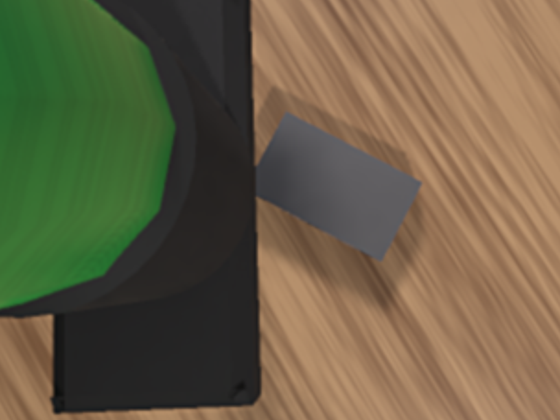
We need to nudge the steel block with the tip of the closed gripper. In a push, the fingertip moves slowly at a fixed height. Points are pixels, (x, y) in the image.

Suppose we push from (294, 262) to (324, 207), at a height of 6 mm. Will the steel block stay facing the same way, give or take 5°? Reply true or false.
true
